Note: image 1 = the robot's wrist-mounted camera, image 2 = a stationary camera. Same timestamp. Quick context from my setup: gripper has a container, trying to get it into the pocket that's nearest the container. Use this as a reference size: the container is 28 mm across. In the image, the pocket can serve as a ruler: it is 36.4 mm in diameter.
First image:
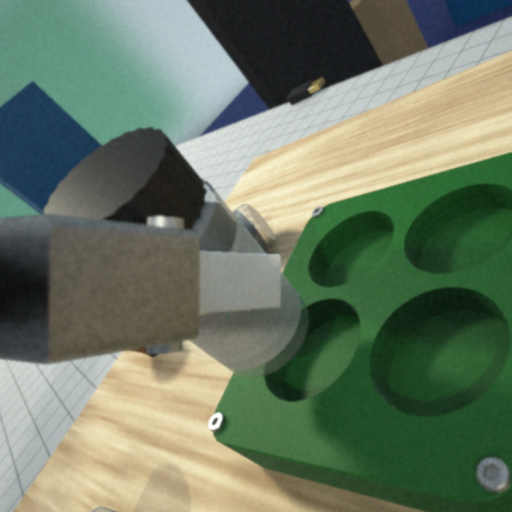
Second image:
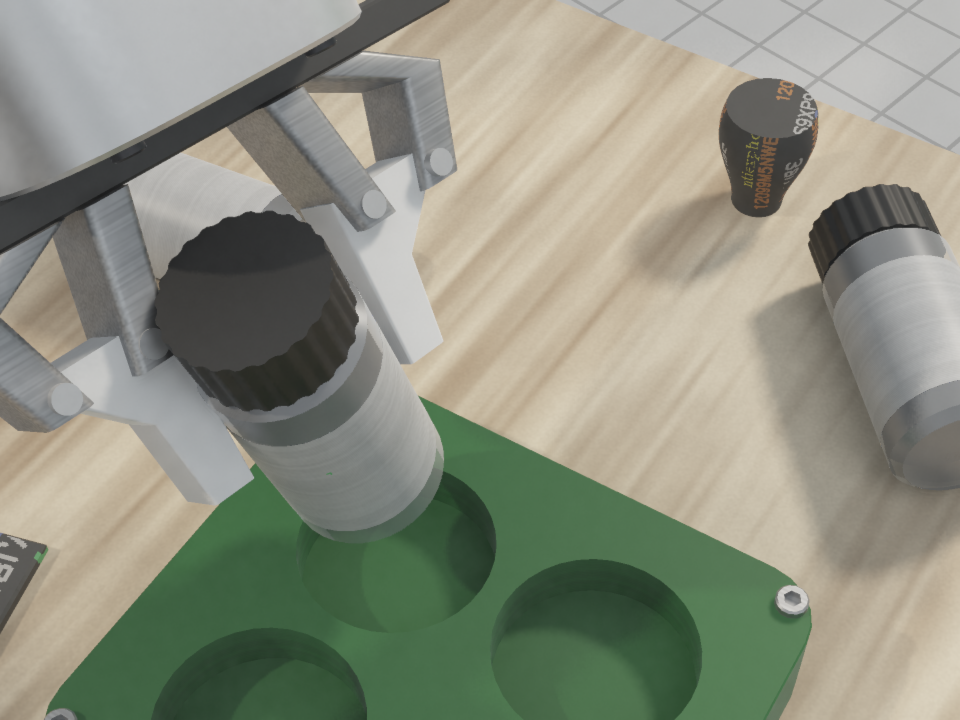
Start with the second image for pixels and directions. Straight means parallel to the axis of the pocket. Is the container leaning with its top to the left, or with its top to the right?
Top to the left
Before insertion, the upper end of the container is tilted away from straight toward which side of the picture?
Left
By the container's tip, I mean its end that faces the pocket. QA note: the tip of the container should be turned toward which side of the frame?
Left
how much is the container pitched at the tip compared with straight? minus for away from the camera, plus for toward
-8°
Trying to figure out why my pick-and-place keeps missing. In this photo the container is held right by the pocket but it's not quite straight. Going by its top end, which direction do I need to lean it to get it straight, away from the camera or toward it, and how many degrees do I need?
Away from the camera, 8°
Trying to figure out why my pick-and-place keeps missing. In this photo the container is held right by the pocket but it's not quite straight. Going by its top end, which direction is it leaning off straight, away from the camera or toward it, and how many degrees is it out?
Toward the camera, 8°
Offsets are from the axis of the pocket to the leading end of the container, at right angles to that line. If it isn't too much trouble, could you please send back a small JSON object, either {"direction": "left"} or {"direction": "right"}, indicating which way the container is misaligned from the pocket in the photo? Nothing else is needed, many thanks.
{"direction": "left"}
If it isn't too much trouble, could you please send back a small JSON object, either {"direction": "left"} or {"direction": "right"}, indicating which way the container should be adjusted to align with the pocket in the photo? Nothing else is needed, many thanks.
{"direction": "right"}
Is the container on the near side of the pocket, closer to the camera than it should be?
No
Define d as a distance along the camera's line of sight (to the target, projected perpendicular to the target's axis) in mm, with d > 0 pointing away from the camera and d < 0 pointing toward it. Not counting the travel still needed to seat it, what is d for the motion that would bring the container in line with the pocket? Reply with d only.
-4.7
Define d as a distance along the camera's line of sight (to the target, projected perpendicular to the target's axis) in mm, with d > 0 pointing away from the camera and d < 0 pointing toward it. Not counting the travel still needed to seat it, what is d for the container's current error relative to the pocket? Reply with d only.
4.7
